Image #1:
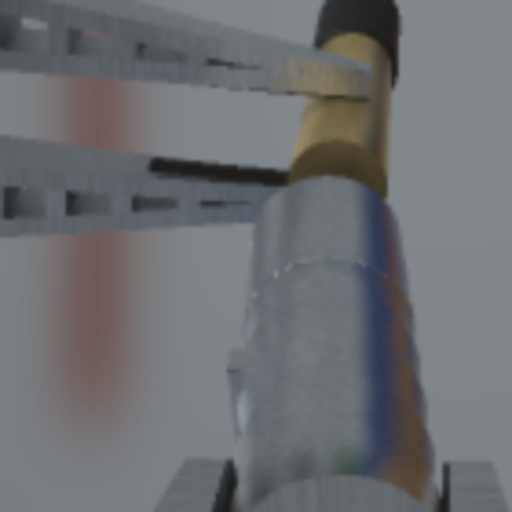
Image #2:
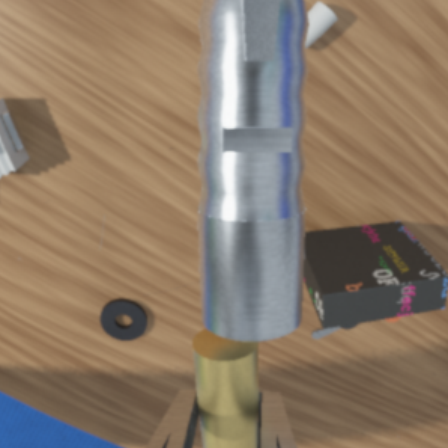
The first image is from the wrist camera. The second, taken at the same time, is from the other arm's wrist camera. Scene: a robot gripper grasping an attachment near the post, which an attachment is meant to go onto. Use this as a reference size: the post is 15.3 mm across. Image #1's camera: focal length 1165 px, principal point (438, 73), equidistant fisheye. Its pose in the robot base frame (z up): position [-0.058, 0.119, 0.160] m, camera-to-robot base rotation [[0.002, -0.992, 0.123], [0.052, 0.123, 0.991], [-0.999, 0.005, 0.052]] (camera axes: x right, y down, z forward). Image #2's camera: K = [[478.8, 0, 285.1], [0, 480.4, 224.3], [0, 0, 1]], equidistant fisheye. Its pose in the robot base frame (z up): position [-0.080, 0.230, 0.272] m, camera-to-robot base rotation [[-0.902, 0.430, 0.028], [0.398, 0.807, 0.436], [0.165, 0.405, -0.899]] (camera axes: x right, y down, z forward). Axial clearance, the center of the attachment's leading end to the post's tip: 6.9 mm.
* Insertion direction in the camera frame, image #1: [-0.03, -0.32, 0.95]
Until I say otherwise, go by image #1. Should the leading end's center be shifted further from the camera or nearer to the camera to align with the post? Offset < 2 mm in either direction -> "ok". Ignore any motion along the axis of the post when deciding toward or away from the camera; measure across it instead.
Nearer
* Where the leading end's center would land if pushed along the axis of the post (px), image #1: (329, 223)
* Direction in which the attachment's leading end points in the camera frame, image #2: [-0.02, 0.96, 0.27]
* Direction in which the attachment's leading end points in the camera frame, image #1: [-0.10, -0.33, 0.94]
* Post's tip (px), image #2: (225, 341)
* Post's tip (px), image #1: (337, 186)
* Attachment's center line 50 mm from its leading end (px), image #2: (252, 82)
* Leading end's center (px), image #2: (251, 317)
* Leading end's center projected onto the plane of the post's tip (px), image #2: (252, 343)
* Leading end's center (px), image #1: (326, 243)
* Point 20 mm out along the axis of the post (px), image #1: (329, 247)
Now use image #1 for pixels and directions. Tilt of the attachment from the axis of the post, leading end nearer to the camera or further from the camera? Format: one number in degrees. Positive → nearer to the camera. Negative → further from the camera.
0
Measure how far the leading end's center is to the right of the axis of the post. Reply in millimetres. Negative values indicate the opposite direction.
-0.4
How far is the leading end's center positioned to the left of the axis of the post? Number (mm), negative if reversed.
+0.4
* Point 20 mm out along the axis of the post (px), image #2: (221, 262)
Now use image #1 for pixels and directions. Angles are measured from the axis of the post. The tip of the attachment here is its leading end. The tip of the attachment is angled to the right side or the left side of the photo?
It is angled to the left side.
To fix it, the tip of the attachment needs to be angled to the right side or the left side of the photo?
It needs to be angled to the right side.
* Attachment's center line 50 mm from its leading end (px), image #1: (334, 452)
